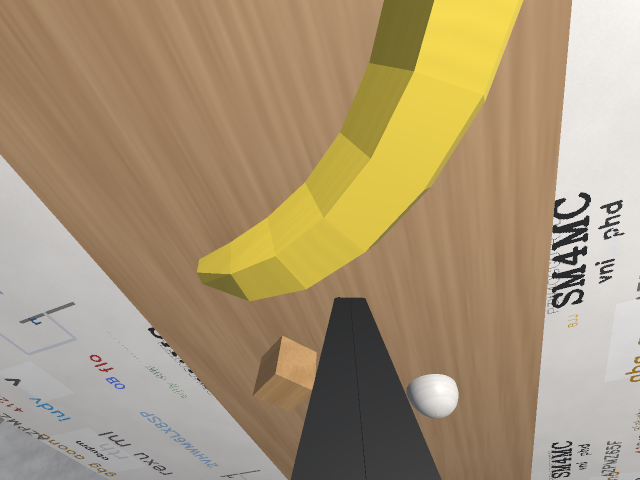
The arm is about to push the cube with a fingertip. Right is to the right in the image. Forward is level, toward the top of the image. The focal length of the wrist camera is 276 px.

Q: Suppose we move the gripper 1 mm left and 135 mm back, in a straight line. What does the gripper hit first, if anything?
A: Nothing

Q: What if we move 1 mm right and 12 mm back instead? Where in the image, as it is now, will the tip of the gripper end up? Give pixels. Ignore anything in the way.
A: (349, 323)

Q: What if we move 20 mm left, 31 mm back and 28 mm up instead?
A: (305, 400)

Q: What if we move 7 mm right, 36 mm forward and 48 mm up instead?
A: (396, 333)

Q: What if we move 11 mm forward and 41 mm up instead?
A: (359, 369)
